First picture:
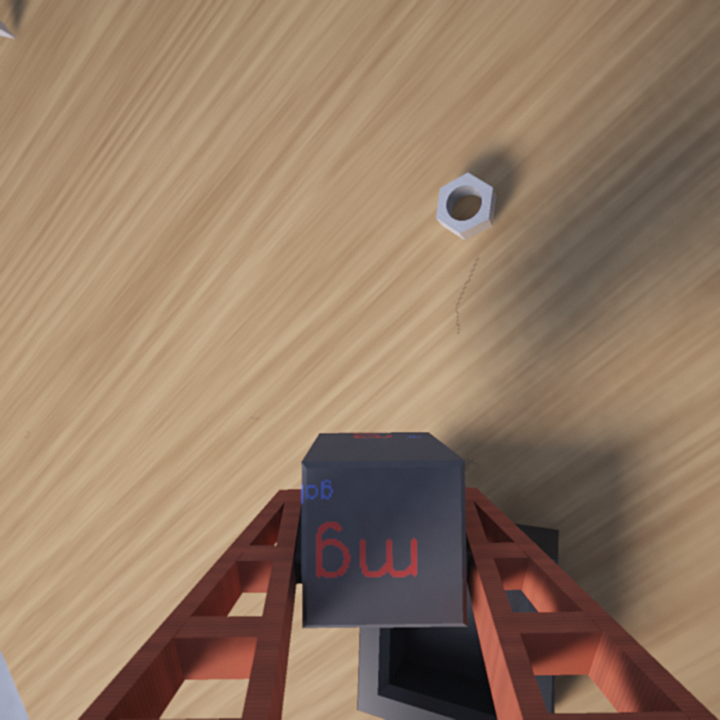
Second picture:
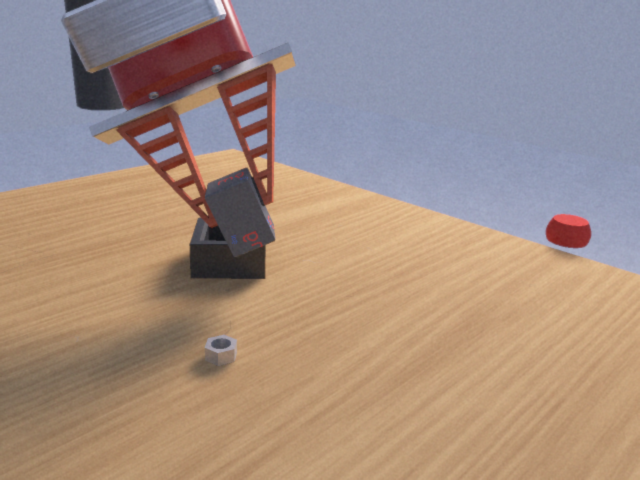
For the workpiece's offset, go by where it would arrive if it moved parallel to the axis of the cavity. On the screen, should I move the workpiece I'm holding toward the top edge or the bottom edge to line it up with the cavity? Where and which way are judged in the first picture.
bottom
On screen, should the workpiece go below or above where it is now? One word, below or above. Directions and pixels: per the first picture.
below
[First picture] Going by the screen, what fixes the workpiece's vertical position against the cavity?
Bring it lower
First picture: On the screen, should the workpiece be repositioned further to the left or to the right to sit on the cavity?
It should be repositioned further to the right.
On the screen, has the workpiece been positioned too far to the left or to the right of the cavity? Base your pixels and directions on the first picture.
It has been positioned too far to the left.
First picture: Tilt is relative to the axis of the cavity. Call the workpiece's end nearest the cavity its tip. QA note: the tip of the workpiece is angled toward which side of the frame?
Left
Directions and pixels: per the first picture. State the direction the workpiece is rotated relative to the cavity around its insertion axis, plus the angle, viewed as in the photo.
counterclockwise, 2°
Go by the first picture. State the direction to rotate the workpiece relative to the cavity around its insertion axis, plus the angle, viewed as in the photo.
clockwise, 2°
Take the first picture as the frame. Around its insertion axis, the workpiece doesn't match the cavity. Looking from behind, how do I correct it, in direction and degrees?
Clockwise by 2°
